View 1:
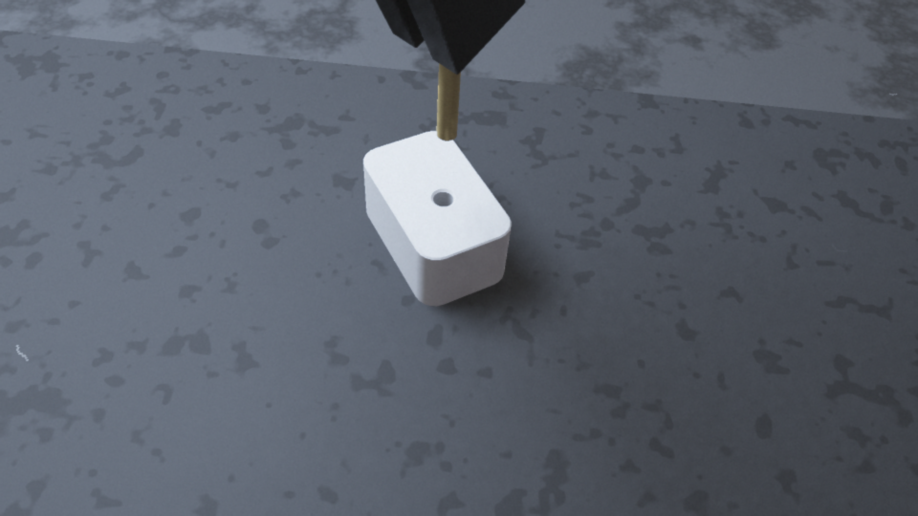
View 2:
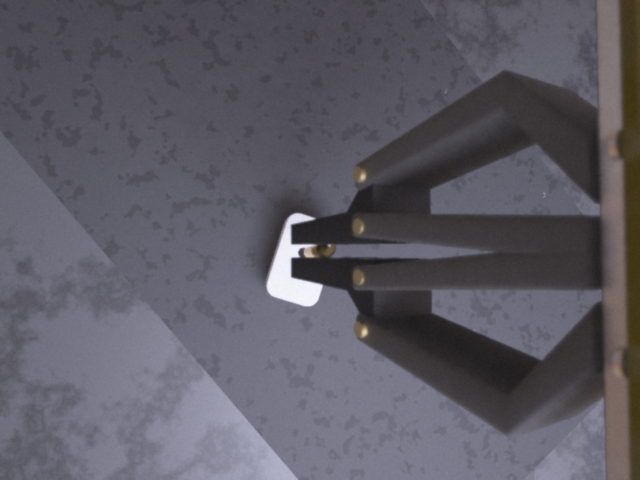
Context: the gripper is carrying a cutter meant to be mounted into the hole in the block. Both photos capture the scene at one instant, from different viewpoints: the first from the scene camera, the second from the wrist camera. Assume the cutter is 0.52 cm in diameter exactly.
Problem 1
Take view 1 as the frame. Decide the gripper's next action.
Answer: It's lined up and straight, so guide it straight in.
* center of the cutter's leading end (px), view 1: [446, 135]
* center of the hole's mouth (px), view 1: [443, 197]
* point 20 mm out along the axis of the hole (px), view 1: [446, 144]
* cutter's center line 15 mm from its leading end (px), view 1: [448, 89]
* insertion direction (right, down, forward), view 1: [-0.05, 0.62, 0.78]
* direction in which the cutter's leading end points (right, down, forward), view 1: [-0.05, 0.62, 0.78]
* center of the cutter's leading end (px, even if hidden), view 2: [309, 252]
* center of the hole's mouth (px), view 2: [303, 252]
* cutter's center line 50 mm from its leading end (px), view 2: [326, 250]
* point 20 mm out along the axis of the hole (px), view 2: [308, 252]
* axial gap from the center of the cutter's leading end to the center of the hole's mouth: 23.1 mm
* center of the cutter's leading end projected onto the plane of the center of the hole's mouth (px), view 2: [303, 252]
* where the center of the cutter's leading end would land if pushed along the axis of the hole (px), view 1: [443, 197]
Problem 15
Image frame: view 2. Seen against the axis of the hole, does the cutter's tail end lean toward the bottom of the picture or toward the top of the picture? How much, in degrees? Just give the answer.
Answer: 0 degrees
